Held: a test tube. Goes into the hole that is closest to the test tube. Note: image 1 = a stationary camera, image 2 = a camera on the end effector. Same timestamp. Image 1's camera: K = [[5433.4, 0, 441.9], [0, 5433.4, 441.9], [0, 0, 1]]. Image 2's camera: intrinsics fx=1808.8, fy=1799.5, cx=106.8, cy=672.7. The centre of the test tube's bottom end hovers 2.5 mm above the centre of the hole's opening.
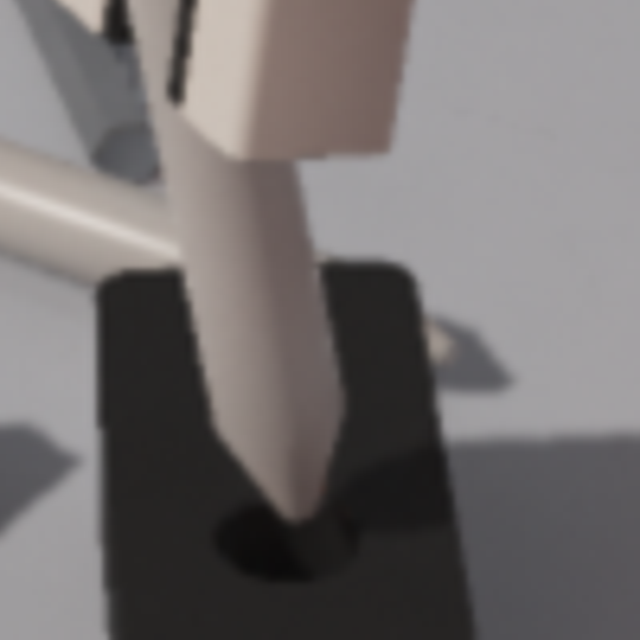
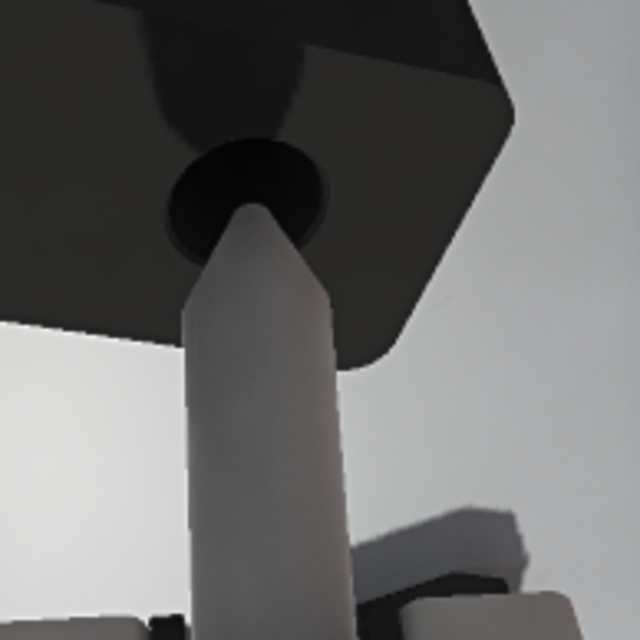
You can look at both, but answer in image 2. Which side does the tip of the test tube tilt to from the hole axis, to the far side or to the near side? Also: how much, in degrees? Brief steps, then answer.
Tip at [251, 216]
30 mm back along its center line: [267, 514]
If it were straight, that would be at [322, 477]
The difference has a component of 25.4 px to the far side
At about 8.97 px/mm, that's 25.4 / 8.97 = 2.8 mm
Its tail end leans asin(2.8 / 30) = 5° that way, so its tip points to the near side
Answer: 5 degrees to the near side

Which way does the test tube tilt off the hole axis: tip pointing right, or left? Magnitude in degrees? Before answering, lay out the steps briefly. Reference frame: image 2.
Tip at [251, 216]
30 mm back along its center line: [267, 514]
If it were straight, that would be at [322, 477]
The difference has a component of 63.0 px left
At about 13.71 px/mm, that's 63.0 / 13.71 = 4.6 mm
Its tail end leans asin(4.6 / 30) = 9° that way, so its tip points right
Answer: 9 degrees right

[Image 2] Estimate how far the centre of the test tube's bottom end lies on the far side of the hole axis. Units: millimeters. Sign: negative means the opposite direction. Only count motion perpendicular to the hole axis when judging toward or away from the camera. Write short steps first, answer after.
Image 2: tip at [251, 216], hole at [246, 206]
Image 1: tip at [299, 511], hole at [289, 537]
Let g be the gap along the axis, d the offset away from image 2's camera, and s the offset to the right in image 2
s ≈ 0.2 mm
In image 2 it looks 0.8 mm out along the axis: 0.64 g + 0.77 d = 0.8
In image 1 it looks 2.3 mm out along the axis: 0.81 g - 0.35 d - 0.47 s = 2.3
Solving: g = 2.5 mm, d = -1.0 mm
Answer: -1.0
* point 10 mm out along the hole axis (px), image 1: [289, 447]
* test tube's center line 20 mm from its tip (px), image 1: [262, 324]
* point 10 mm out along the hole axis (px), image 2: [267, 285]
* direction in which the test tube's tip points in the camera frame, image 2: [0.00, -0.87, 0.50]
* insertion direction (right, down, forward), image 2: [-0.12, -0.79, 0.60]
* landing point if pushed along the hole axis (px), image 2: [246, 197]
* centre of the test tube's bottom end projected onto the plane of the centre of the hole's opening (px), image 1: [299, 534]

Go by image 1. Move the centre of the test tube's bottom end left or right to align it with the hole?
left

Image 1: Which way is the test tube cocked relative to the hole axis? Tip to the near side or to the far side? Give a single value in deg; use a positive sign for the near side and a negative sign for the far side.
4
